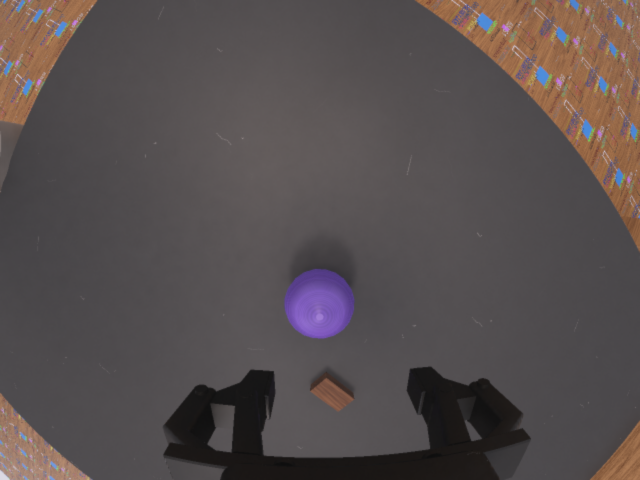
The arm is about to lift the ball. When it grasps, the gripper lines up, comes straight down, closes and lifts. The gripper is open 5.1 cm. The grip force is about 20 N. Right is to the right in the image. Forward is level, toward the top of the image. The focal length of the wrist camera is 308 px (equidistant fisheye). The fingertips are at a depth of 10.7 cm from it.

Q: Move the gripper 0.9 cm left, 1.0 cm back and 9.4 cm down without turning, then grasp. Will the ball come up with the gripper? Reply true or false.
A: false

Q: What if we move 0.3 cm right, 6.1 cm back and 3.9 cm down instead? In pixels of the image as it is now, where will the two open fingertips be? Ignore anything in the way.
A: (295, 430) and (383, 428)

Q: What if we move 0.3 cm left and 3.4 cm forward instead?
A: (260, 298) and (408, 298)

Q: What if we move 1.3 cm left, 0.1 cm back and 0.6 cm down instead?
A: (244, 374) and (372, 376)

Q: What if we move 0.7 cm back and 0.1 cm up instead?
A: (275, 398) and (406, 395)
